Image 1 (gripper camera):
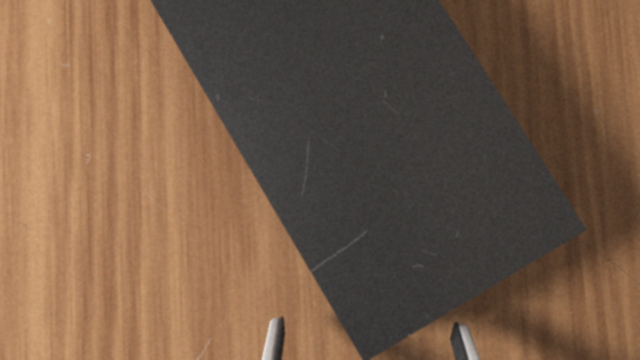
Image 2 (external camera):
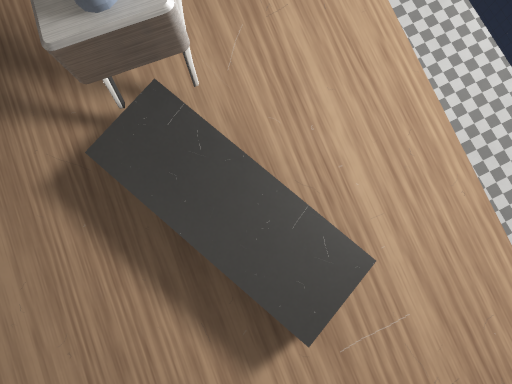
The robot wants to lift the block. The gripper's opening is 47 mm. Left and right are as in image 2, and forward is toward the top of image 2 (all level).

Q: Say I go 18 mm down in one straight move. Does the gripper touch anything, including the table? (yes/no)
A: yes
